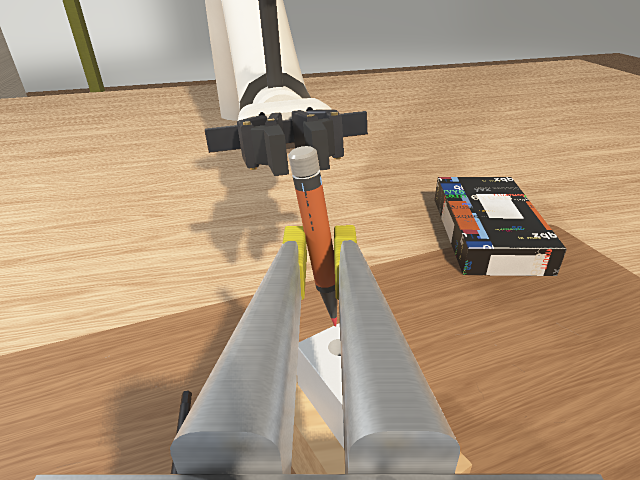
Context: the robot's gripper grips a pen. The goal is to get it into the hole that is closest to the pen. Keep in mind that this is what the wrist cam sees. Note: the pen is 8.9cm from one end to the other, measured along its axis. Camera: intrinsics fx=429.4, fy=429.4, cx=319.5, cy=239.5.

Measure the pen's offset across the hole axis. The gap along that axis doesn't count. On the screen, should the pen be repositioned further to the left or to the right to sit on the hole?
It should be repositioned further to the right.
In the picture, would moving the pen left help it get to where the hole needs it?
No
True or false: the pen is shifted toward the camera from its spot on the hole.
True
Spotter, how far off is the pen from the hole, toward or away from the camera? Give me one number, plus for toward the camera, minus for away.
+4.0 mm
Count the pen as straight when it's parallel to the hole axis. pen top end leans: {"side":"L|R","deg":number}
{"side":"L","deg":8}
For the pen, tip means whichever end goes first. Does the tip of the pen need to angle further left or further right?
Further left
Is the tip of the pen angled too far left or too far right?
Too far right
